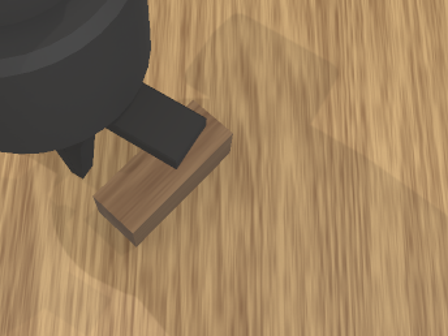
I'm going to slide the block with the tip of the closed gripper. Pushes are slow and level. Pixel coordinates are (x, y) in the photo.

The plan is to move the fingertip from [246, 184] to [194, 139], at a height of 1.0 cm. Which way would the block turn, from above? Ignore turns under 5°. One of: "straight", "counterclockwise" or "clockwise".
counterclockwise
